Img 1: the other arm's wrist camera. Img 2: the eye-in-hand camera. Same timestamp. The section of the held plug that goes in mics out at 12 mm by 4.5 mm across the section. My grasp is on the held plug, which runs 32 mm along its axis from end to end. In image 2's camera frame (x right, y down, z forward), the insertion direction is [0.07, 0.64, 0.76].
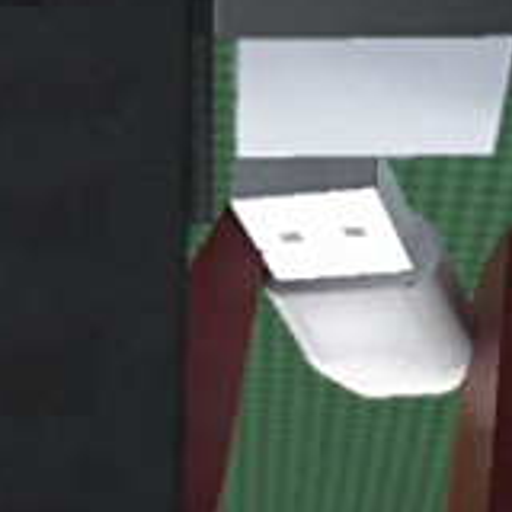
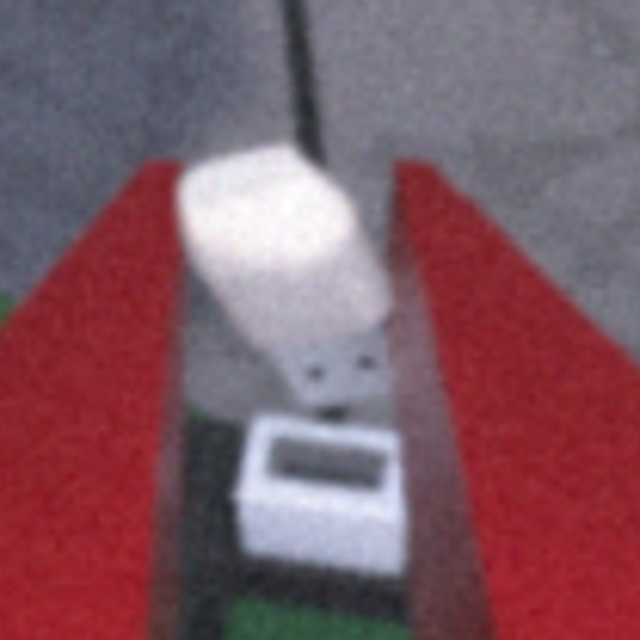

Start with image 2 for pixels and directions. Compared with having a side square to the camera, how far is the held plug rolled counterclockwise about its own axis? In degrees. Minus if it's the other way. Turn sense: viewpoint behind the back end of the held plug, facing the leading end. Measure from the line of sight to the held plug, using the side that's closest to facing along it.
-26
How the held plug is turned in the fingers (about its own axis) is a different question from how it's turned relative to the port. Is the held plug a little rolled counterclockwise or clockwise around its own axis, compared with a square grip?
clockwise
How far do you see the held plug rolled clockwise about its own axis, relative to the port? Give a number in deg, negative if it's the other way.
-8
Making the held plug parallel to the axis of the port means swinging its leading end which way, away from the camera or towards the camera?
away
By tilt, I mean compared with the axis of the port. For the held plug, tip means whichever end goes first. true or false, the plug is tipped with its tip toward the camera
true
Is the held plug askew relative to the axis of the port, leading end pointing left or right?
right
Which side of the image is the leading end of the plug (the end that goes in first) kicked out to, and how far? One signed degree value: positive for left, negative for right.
-20°
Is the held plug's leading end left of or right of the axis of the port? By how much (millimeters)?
right, 3.8 mm
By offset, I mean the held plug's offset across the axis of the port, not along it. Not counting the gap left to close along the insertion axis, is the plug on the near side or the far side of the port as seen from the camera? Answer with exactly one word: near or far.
far
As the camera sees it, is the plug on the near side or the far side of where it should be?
the far side
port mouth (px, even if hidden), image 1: (358, 102)
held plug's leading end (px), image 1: (303, 171)
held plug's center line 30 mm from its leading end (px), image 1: (401, 355)
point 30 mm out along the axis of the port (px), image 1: (335, 325)
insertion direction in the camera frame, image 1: [0.00, -0.71, -0.70]
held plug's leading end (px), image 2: (361, 381)
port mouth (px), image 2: (327, 464)
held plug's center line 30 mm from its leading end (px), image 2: (246, 192)
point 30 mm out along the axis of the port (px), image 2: (319, 299)
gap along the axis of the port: 12.2 mm
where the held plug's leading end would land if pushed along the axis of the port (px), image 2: (361, 443)
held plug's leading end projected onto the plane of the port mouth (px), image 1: (310, 69)
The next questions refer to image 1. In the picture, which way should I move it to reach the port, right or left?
right
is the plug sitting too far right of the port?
no
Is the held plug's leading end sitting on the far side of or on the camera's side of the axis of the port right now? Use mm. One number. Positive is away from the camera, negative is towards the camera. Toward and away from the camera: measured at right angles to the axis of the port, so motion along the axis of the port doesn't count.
2.6
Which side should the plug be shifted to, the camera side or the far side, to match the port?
The camera side, 2.6 mm.
